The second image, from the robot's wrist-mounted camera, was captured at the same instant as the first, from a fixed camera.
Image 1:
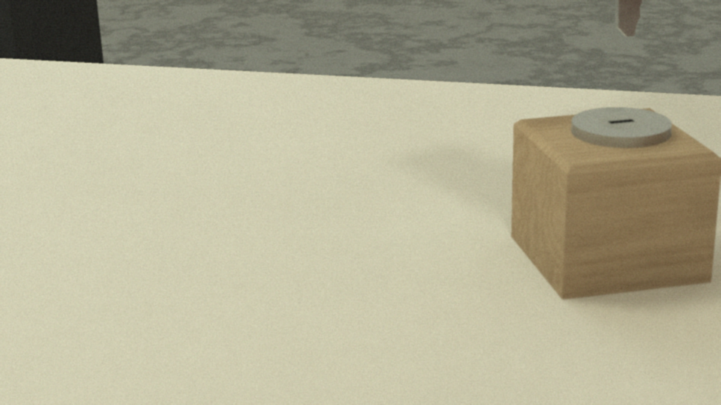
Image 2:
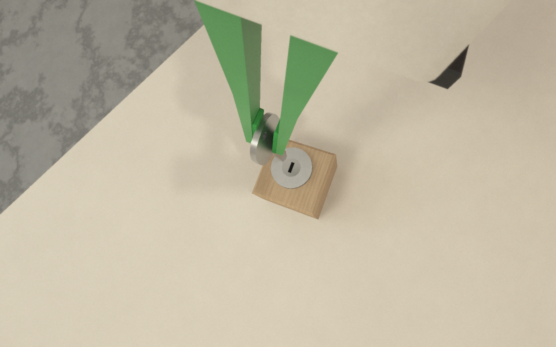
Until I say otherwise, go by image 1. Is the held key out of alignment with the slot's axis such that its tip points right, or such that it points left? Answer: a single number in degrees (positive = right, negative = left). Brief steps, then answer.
Tip at (629, 35)
10 mm back along its center line: (629, 2)
If it were straight, that would be at (631, 2)
The difference has a component of 1.8 px left
At about 3.47 px/mm, that's 1.8 / 3.47 = 0.5 mm
Its upper end leans asin(0.5 / 10) = 3° that way, so its tip points right
=> +3
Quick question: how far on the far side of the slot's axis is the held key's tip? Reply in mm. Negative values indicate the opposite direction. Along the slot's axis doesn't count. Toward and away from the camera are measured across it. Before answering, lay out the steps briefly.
Image 1: tip at (629, 35), slot at (621, 121)
Image 2: tip at (284, 157), slot at (291, 167)
Let g be the gap along the axis, d the offset away from image 1's camera, and s the offset to the right in image 1
s ≈ 0.9 mm
In image 1 it looks 25.6 mm out along the axis: 0.95 g + 0.3 d = 25.6
In image 2 it looks 7.8 mm out along the axis: 0.27 g + 0.95 d + 0.16 s = 7.8
Solving: g = 26.8 mm, d = 0.4 mm
=> +0.4
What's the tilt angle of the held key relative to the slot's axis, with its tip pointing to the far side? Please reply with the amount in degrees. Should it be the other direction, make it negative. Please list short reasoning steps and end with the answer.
If it were straight, the held key would be seen about 76° from end-on
It's seen about 78° from end-on
Its upper end leans 78 - 76 = 2° to the far side, so its tip points to the near side
=> -2
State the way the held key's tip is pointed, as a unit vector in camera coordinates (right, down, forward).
[0.07, 0.94, 0.33]
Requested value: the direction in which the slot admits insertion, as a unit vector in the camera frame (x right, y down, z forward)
[0.02, 0.93, 0.37]
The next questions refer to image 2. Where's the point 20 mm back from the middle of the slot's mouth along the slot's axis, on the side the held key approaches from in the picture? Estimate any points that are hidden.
(286, 160)
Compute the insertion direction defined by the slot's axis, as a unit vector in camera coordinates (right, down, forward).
[0.20, 0.21, 0.96]
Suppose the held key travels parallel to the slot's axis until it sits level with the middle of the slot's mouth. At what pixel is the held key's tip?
(291, 166)
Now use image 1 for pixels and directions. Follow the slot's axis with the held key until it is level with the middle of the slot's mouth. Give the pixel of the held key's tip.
(624, 121)
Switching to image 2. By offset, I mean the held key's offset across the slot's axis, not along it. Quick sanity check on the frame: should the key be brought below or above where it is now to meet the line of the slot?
Below
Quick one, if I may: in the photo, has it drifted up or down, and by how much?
Up, 0.9 mm
